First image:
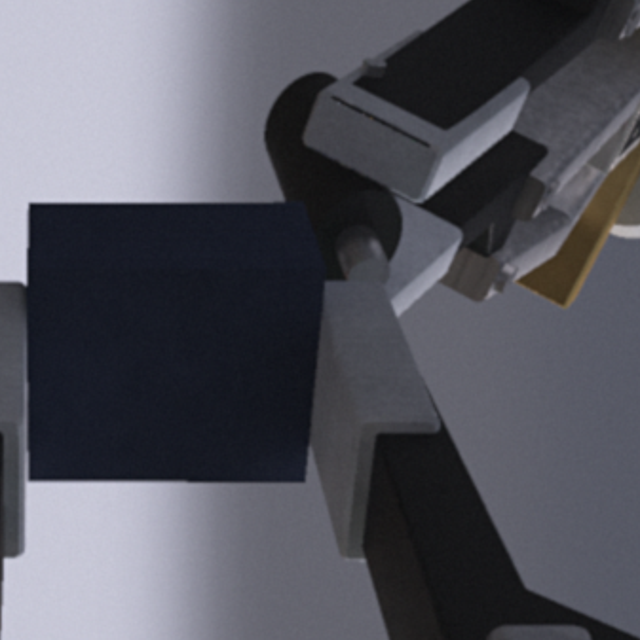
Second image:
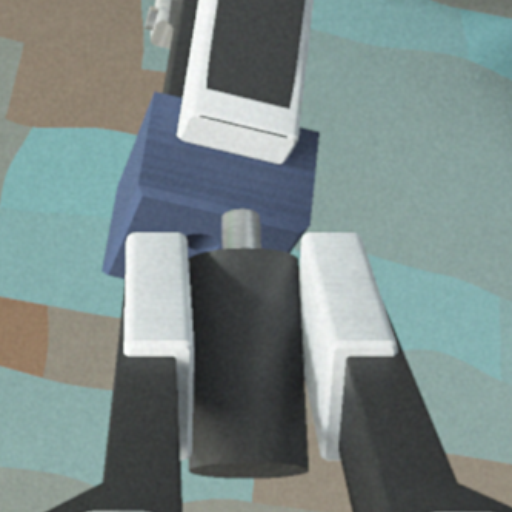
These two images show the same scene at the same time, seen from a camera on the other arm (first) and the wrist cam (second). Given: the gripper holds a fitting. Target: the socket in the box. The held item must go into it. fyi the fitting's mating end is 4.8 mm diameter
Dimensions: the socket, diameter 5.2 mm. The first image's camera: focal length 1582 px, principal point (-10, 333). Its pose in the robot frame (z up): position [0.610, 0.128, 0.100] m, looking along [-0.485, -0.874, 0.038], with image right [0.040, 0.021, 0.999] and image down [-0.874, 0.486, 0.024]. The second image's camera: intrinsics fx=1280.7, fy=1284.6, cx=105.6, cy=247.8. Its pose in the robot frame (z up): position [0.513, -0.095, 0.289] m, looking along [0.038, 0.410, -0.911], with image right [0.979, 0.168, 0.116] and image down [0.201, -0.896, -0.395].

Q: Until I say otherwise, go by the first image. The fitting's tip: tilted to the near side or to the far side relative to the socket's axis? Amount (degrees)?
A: Far side, 10.9 degrees

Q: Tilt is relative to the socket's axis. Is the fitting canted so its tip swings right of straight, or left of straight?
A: Right

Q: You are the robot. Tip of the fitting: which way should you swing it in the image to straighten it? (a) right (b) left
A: b

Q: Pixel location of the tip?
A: (369, 275)

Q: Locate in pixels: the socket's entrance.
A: (197, 307)

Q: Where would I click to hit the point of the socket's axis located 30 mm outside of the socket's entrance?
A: (177, 191)

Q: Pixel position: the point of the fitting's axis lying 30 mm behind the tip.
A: (308, 129)

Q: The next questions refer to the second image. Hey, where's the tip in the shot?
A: (240, 216)

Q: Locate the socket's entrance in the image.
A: (201, 242)

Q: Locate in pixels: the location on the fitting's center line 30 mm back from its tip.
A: (248, 454)

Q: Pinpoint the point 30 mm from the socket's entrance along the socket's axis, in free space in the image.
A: (171, 445)

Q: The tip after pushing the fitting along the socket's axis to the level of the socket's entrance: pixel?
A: (245, 180)

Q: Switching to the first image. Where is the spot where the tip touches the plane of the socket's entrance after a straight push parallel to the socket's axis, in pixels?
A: (378, 298)
